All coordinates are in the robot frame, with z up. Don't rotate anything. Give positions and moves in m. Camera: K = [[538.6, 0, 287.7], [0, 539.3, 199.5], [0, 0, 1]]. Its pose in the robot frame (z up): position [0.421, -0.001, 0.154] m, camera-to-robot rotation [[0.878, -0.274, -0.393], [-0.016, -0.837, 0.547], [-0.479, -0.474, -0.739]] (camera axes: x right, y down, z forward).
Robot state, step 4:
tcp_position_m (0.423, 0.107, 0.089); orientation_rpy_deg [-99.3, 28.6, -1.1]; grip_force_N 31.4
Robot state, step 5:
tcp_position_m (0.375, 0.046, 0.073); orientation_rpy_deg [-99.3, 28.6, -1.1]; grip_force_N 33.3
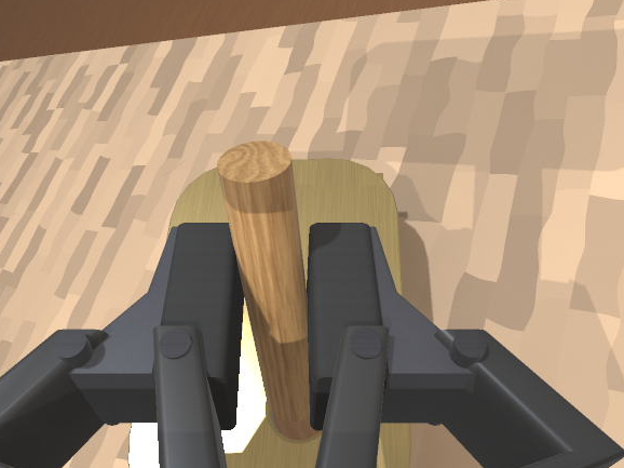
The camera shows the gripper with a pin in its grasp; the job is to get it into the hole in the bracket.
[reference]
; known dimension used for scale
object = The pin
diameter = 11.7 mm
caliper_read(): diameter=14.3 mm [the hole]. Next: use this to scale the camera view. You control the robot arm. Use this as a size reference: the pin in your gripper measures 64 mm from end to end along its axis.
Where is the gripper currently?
(0.375, 0.046, 0.073)
